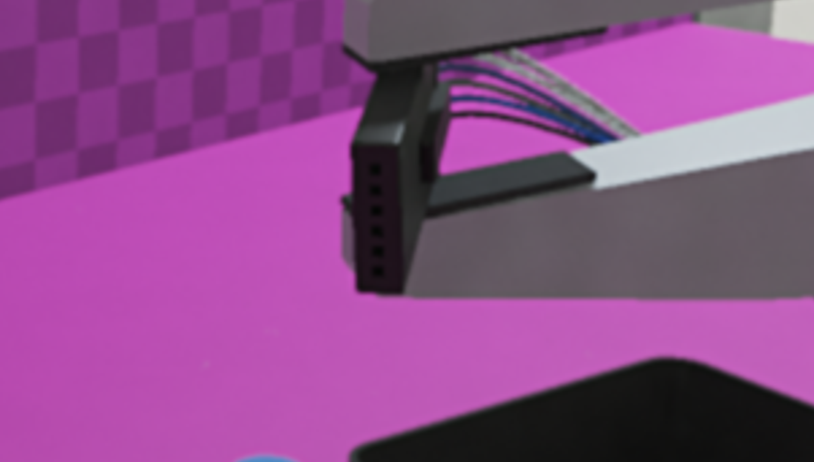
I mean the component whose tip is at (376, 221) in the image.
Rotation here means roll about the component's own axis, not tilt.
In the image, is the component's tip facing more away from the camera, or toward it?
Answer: Toward
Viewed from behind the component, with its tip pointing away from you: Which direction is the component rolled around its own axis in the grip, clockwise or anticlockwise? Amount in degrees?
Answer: 2.9 deg clockwise
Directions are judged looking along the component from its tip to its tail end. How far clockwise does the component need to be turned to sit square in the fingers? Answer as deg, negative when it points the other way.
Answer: 2.9
